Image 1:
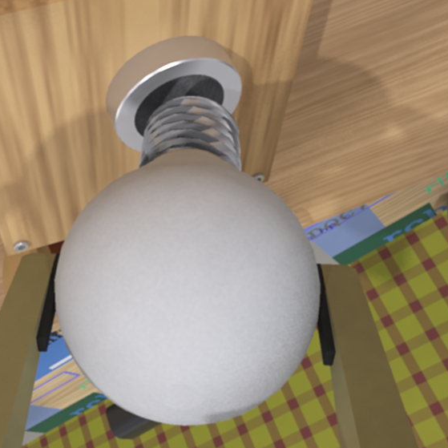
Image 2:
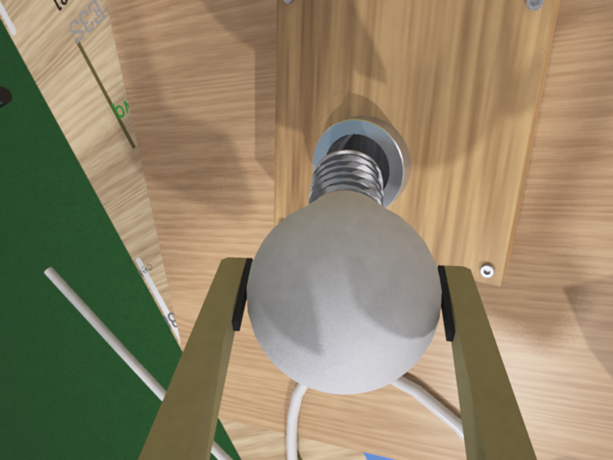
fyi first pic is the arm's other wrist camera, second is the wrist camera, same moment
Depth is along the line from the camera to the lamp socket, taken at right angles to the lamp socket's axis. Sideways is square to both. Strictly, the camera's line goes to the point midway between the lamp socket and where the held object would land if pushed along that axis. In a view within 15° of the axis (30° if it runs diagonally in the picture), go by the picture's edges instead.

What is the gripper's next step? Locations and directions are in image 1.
Tilt the gripped bulb's tail end 15° right and 25° away from the camera, pivoting on its leading end. Shift the gripped bulb 1.2 mm away from the camera. Then slide it straight in.

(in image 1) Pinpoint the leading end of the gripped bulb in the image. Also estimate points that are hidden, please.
(190, 135)

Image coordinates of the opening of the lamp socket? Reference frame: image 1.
(179, 109)

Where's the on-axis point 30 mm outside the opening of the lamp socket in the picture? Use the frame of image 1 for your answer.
(219, 194)

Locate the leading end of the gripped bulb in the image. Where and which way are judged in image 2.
(346, 178)

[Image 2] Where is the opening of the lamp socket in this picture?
(356, 168)

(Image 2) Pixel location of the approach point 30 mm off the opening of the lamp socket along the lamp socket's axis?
(322, 188)

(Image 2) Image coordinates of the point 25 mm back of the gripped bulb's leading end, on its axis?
(345, 221)

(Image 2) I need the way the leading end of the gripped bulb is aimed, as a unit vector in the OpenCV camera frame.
[0.08, -0.64, 0.77]

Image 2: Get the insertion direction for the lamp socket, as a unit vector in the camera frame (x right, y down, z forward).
[0.45, -0.32, 0.84]

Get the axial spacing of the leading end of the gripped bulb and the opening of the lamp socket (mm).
10.3

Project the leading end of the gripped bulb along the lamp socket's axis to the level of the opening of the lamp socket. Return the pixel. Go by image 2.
(357, 171)

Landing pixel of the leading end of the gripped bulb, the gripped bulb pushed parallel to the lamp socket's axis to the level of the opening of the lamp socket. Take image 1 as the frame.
(177, 107)
